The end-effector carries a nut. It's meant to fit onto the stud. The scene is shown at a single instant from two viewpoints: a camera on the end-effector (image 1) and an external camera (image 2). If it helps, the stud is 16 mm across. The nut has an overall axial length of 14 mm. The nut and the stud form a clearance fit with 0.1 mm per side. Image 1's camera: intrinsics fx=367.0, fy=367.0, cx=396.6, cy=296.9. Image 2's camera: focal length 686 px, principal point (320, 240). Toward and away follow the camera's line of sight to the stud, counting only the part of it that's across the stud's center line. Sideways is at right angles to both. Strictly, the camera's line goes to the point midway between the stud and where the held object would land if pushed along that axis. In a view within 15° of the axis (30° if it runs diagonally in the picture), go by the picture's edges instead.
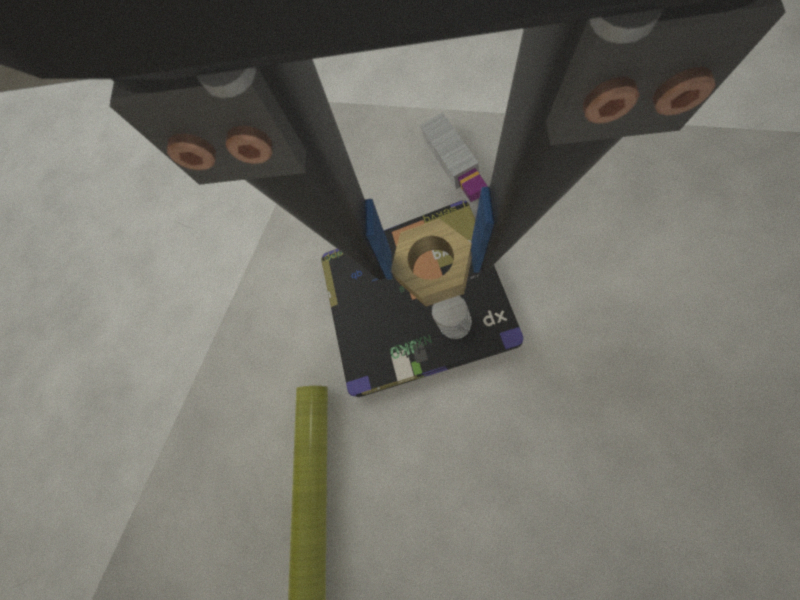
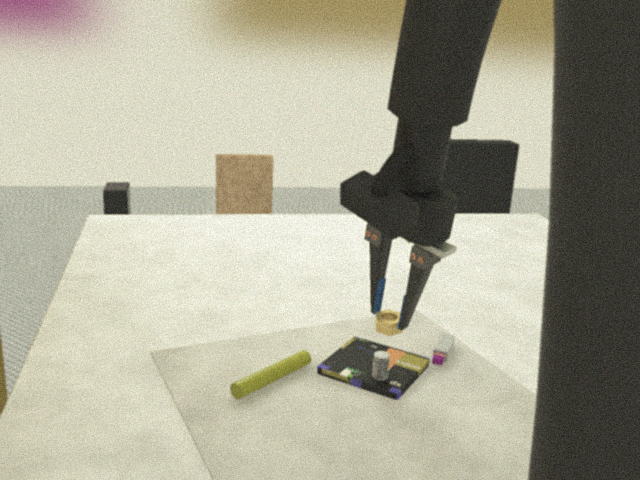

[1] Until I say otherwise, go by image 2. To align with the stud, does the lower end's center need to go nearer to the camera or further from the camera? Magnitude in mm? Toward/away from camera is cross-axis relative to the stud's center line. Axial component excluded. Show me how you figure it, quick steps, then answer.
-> Image 2: lower end at (388, 328), stud at (382, 354)
Image 1: lower end at (434, 269), stud at (449, 309)
Let g be the gap along the axis, d the offset away from image 2's camera, and s the offset to the right in image 2
s ≈ 3.8 mm
In image 2 it looks 25.6 mm out along the axis: 0.89 g + 0.46 d = 25.6
In image 1 it looks 16.2 mm out along the axis: 0.32 g + 0.91 d + 0.26 s = 16.2
Solving: g = 24.6 mm, d = 8.1 mm
Answer: Nearer, 8.1 mm
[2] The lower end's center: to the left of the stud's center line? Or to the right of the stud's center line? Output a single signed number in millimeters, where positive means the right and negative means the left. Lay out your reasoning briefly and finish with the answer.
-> Lower end at (388, 328), stud at (382, 354)
Gap along the axis ≈ 24.6 mm
Pushed straight on, it lands at (386, 351)
Its miss has a component of 3.9 px to the right
Scale that way ≈ 1.02 px/mm
Offset = 3.9 / 1.02 = 3.8 mm
Answer: 3.8
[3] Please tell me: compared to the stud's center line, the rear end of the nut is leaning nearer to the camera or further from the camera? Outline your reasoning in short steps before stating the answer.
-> If it were straight, the nut would be seen about 65° from end-on
It's seen about 59° from end-on
Its rear end leans 65 - 59 = 6° nearer to the camera, so its lower end points further from the camera
Answer: Nearer
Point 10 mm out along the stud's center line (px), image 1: (445, 302)
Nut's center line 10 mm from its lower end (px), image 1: (431, 260)
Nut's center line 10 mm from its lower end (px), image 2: (389, 319)
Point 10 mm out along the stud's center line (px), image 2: (382, 345)
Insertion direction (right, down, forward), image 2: [-0.05, 0.95, 0.31]
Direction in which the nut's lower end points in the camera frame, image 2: [-0.04, 0.91, 0.41]
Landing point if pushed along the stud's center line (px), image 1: (444, 291)
